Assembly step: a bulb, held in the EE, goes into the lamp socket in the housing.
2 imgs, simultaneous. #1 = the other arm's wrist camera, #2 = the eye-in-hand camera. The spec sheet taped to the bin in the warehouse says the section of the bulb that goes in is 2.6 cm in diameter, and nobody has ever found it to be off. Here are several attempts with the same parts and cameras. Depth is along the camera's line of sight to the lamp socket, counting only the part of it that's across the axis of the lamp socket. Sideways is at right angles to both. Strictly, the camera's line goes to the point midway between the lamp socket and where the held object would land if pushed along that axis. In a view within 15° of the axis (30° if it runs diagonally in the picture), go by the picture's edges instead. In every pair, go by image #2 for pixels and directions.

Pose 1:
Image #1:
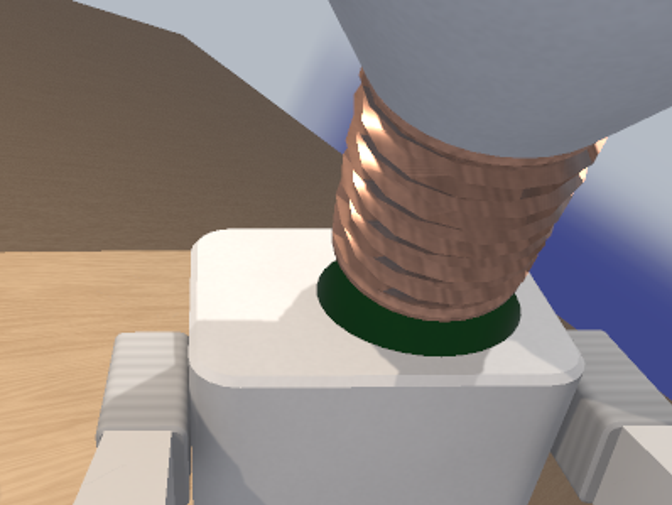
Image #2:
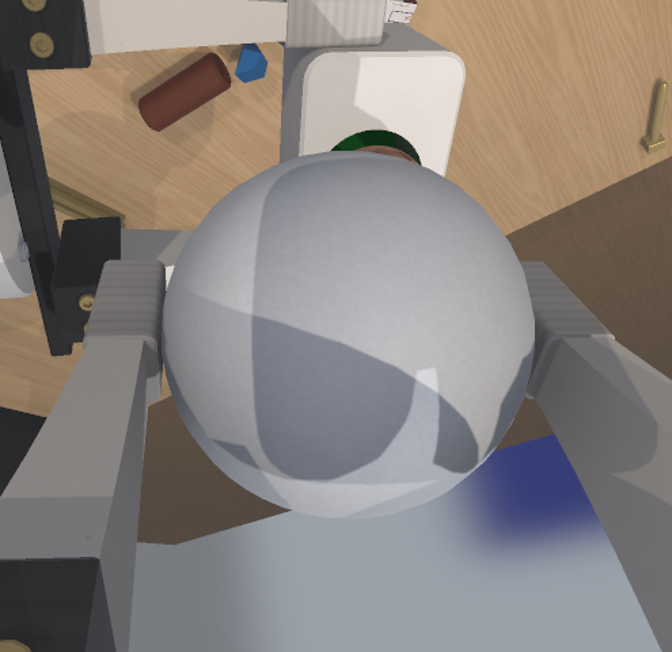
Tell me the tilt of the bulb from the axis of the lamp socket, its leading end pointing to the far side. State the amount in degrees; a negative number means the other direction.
11.3
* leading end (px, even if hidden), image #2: (375, 195)
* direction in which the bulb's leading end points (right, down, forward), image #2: [0.29, -0.56, 0.78]

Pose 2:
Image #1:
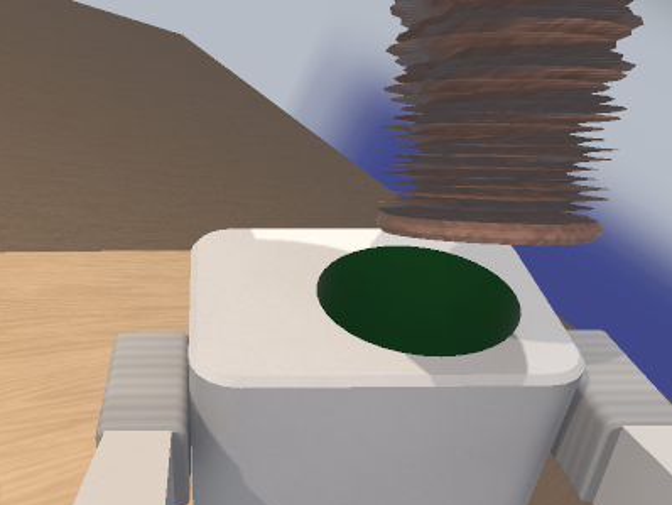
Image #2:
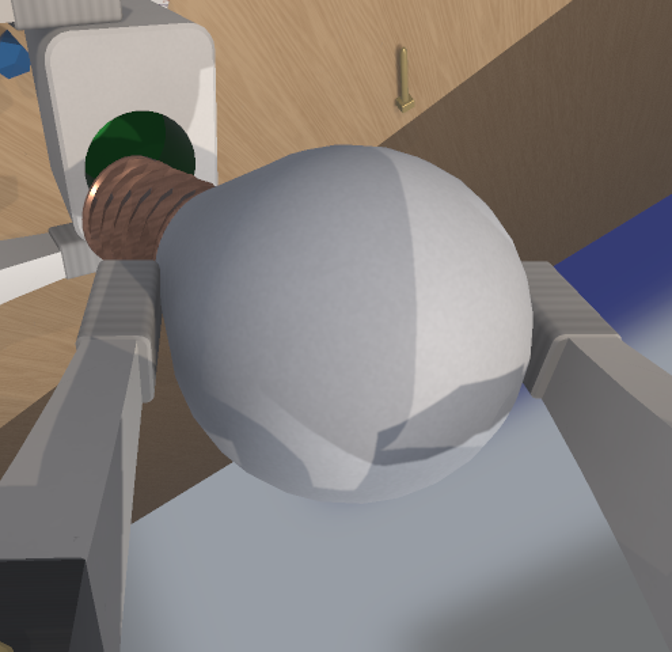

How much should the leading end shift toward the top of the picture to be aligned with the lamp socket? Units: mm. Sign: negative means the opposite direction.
4.0
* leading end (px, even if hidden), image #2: (128, 210)
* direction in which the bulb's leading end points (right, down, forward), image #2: [-0.70, -0.43, 0.56]
